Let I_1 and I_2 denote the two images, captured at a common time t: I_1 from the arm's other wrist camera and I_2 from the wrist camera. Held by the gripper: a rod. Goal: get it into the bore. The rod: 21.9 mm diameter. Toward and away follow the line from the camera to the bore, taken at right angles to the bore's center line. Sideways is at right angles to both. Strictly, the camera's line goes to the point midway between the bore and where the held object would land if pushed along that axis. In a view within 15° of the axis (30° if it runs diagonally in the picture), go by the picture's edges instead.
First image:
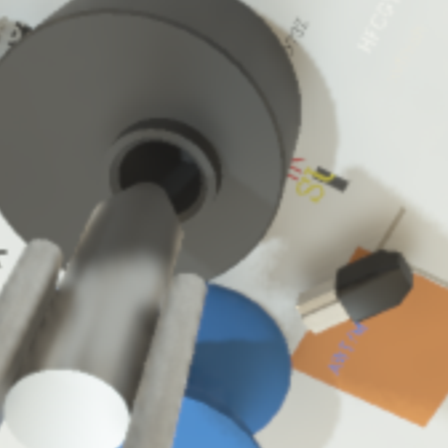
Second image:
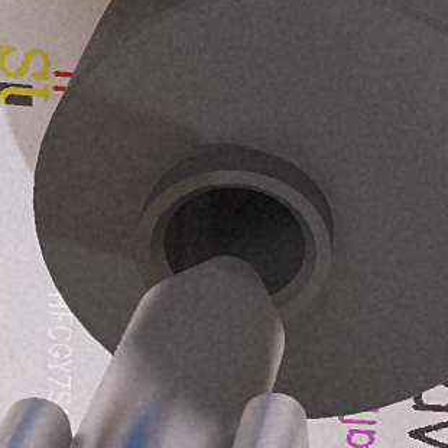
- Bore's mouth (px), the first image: (158, 182)
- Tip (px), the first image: (147, 199)
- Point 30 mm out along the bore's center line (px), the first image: (119, 250)
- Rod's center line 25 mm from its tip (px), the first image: (123, 265)
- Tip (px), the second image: (228, 284)
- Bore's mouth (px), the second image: (233, 253)
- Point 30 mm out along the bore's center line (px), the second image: (208, 377)
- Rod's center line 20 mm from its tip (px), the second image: (197, 365)
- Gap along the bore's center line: 8.4 mm
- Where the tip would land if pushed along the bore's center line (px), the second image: (234, 252)
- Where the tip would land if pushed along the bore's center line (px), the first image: (157, 182)

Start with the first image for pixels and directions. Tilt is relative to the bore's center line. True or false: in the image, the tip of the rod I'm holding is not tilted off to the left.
False

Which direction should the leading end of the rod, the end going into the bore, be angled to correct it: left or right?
right

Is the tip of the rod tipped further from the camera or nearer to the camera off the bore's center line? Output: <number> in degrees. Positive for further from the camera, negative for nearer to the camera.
-1

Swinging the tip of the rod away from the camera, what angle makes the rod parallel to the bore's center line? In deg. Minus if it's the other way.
1
